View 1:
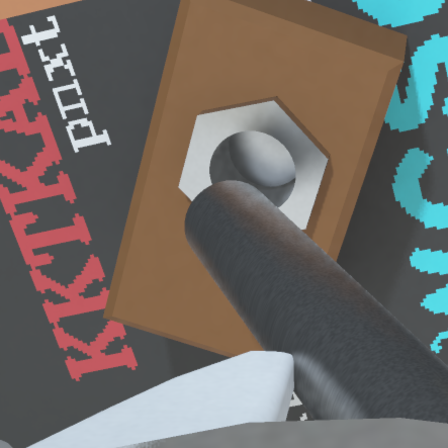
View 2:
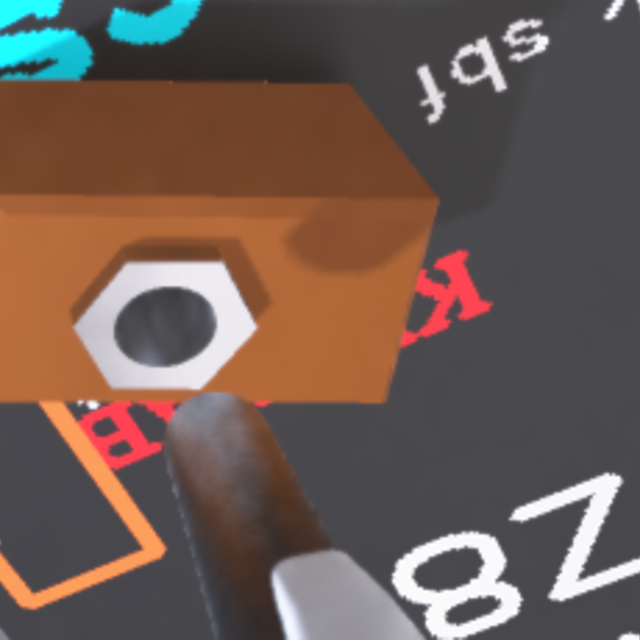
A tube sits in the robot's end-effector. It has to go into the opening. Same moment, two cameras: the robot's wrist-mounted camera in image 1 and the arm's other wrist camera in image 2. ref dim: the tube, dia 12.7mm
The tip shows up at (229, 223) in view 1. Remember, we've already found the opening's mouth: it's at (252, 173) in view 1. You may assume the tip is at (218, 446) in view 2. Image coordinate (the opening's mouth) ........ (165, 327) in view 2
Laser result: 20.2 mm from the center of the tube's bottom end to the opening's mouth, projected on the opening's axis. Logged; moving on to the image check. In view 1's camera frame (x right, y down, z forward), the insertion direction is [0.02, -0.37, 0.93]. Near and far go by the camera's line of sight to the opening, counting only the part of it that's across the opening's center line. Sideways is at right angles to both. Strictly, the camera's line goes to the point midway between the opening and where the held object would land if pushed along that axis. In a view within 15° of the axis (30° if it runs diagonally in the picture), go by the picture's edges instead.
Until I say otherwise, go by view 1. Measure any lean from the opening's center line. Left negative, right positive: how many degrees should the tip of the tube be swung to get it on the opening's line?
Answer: 22.2°

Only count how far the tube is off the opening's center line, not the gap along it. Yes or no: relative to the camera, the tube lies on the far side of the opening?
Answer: Yes

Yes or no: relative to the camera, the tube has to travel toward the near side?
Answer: Yes

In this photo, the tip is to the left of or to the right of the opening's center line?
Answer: right
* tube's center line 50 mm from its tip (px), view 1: (366, 379)
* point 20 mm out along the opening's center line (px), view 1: (228, 211)
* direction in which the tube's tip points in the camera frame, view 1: [-0.42, -0.35, 0.84]
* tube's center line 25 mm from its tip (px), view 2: (264, 559)
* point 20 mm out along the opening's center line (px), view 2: (203, 448)
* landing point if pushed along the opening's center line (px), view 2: (178, 324)
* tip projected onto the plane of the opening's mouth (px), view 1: (253, 183)

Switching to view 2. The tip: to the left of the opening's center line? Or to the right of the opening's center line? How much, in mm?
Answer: right, 2 mm

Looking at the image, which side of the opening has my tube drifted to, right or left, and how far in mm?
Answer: Right, 2 mm
